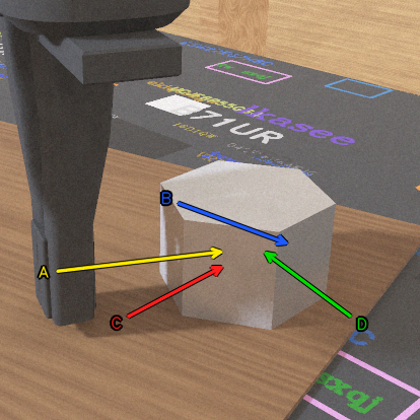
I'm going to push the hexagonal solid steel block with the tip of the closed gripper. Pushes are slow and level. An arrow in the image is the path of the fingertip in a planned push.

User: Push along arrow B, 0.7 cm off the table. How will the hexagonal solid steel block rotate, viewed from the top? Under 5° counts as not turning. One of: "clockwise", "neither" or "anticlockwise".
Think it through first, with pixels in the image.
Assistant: The push goes from [178, 203] to [285, 242].
In the image, it goes mostly right.
The center of mass is at [243, 239]. Projected to the push's height, it's at [241, 262].
The push's line passes above the center of mass.
Pushing right, above the center of mass, turns it clockwise.
Answer: clockwise
